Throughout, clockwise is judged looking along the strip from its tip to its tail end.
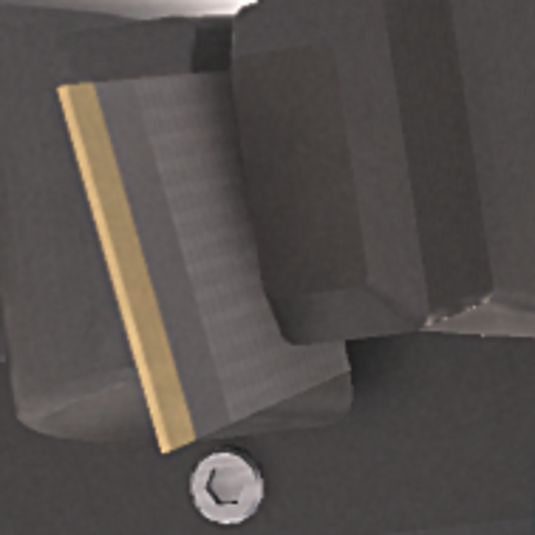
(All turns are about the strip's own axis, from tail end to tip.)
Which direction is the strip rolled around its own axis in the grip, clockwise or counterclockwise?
counterclockwise
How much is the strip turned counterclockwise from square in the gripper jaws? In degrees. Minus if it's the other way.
8
